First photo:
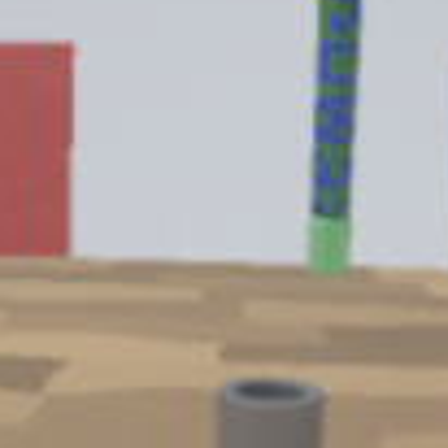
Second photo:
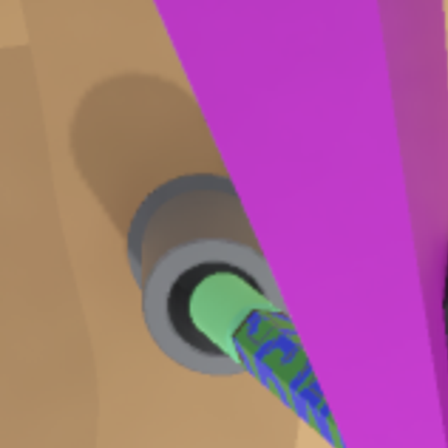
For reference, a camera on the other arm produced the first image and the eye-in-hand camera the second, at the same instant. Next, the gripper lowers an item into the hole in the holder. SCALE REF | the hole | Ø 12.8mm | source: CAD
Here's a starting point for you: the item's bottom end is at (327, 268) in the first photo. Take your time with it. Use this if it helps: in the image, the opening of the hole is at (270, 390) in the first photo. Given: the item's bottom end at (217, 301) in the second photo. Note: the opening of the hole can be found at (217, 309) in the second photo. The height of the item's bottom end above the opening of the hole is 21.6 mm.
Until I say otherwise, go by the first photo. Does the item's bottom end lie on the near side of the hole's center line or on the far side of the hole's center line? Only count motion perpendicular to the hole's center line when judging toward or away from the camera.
far side

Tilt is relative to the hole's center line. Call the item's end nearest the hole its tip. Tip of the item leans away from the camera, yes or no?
Yes
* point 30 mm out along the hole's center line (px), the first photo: (277, 218)
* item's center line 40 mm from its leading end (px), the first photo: (339, 45)
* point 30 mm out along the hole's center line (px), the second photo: (229, 403)
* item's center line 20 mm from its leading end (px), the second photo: (299, 370)
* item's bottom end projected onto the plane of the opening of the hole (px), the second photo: (209, 243)
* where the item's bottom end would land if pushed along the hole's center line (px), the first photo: (321, 390)

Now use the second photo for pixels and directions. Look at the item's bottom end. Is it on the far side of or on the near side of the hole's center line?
near side

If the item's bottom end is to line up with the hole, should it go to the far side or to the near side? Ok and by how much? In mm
far side, 9 mm
